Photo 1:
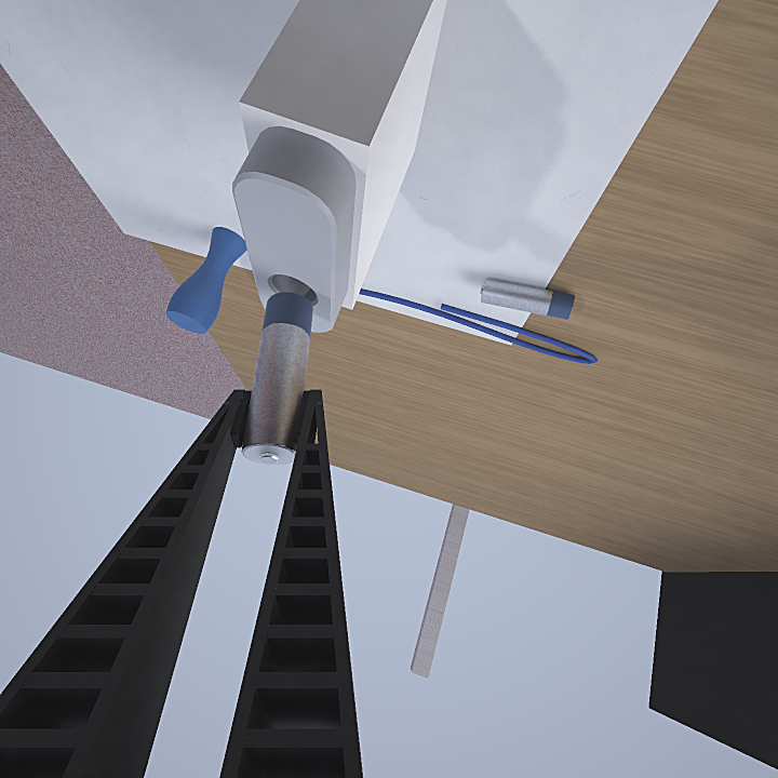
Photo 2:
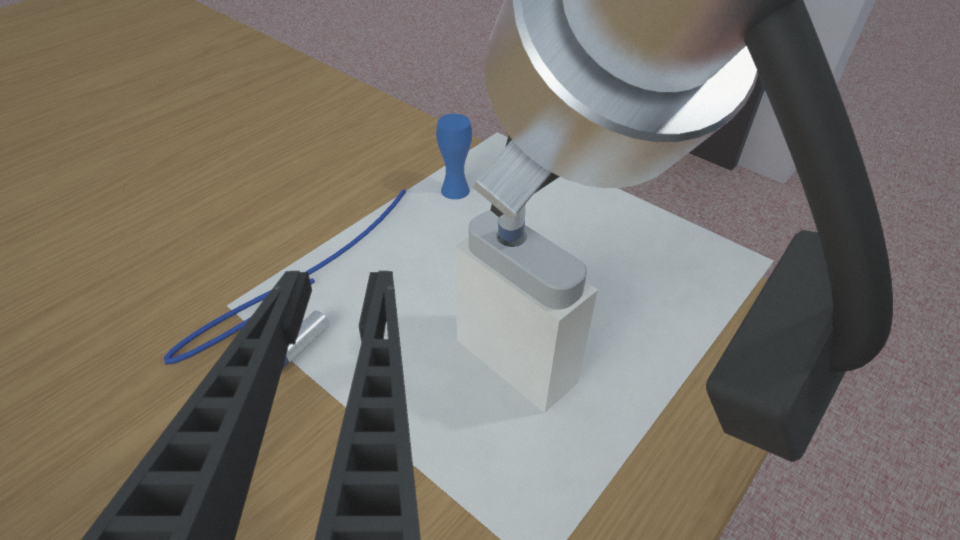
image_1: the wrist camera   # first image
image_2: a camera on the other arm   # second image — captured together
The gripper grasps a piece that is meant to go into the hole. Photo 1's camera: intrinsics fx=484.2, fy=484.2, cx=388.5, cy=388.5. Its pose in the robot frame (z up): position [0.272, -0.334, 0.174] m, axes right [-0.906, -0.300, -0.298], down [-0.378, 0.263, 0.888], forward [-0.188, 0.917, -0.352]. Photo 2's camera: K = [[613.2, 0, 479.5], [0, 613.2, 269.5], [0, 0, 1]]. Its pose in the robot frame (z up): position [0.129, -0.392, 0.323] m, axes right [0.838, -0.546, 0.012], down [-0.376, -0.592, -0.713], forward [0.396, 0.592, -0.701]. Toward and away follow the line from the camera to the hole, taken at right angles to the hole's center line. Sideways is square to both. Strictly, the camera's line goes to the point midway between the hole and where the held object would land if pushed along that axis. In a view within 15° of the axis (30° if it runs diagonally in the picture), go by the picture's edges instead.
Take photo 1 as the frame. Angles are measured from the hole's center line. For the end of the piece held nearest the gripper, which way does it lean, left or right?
right

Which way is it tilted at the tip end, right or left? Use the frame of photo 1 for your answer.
left

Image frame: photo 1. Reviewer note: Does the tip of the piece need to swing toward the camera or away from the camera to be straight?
The tip needs to swing 16° toward the camera.

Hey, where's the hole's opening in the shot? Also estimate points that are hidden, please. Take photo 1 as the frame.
(293, 291)

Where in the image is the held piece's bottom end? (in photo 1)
(290, 306)

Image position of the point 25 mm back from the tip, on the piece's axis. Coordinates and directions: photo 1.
(280, 374)

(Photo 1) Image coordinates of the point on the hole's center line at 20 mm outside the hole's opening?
(268, 345)

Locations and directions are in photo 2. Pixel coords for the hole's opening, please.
(511, 236)

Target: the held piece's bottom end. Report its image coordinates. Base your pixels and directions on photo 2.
(511, 230)

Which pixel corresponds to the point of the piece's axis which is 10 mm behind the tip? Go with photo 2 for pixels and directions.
(511, 220)

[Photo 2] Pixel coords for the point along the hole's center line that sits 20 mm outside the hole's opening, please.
(513, 207)

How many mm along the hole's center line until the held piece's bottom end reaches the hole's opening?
5.8 mm

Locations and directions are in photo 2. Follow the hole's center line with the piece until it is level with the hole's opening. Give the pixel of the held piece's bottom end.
(510, 238)

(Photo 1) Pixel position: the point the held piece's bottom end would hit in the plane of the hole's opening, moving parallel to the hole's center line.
(296, 291)
